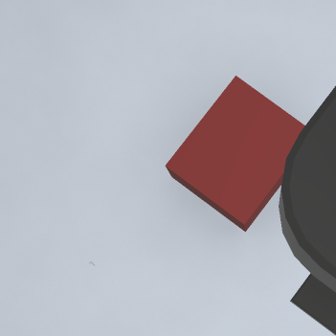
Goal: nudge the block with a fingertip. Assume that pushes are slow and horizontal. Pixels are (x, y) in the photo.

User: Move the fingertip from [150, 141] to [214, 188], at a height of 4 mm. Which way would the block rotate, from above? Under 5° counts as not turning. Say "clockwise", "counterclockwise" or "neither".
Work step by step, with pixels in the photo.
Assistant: In the photo, it goes mostly right.
The center of mass is at [240, 155]. Projected to the push's height, it's at [241, 159].
The push's line passes below the center of mass.
Pushing right, below the center of mass, turns it counterclockwise.
Answer: counterclockwise
